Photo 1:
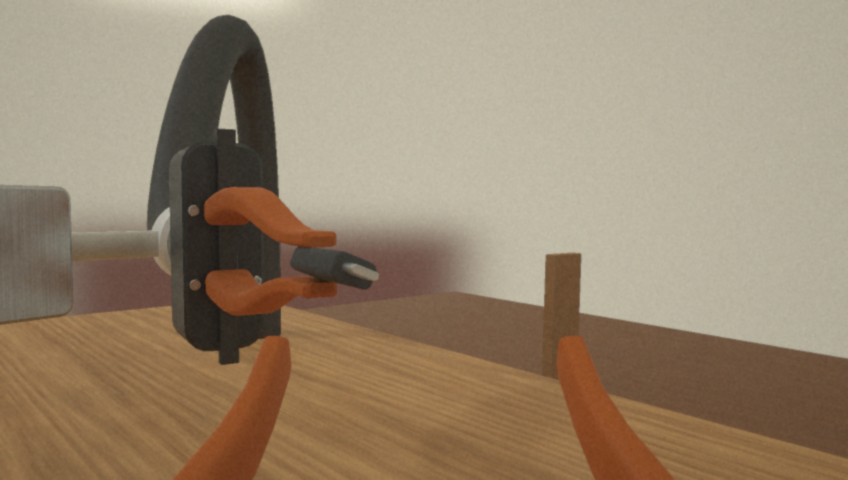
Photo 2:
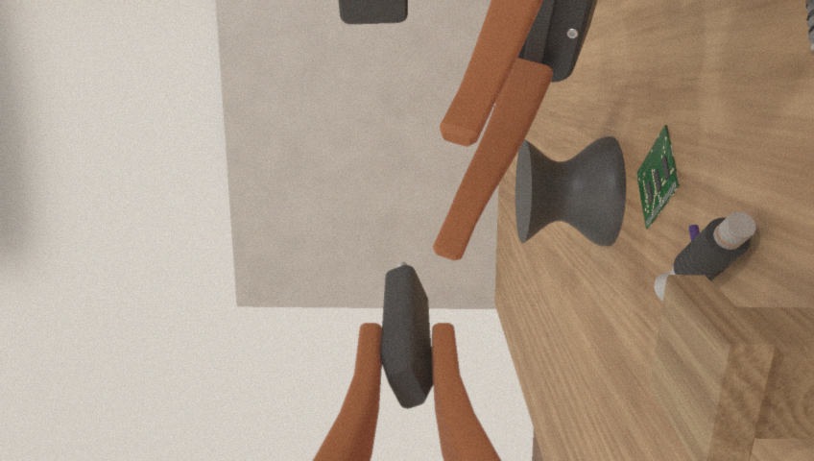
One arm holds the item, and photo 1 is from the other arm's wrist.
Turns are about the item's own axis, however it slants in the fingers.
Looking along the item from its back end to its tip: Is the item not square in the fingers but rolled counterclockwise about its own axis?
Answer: yes
